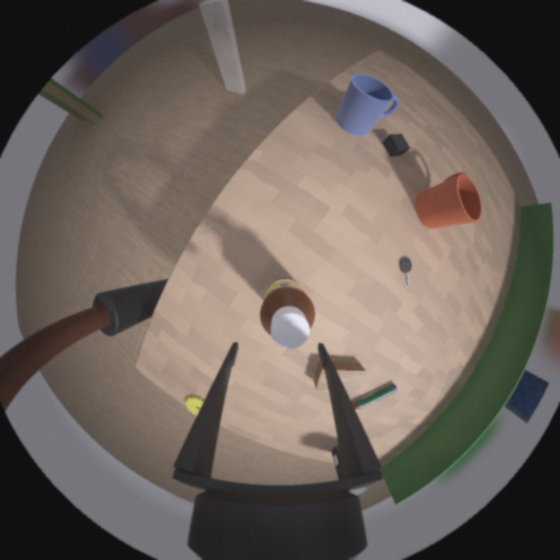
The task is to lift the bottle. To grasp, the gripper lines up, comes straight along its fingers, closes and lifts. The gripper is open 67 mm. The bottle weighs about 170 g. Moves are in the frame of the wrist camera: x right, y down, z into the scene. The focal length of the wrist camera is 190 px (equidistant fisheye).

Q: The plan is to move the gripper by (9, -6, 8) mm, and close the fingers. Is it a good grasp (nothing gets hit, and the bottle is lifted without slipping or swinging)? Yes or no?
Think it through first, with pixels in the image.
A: Open fingertips: (250, 335) and (326, 335)
Their height above the table: 110 mm
Way in: clear.
The fingers overlap it by 10 mm from their tips.
They meet a corner or a slope.
That's too steep for friction to hold.
Answer: No

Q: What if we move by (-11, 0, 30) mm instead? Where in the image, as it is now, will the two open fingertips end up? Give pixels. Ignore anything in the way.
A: (234, 334) and (301, 335)

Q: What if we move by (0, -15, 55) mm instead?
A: (248, 315) and (308, 316)

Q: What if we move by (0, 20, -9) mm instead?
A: (237, 370) and (318, 370)
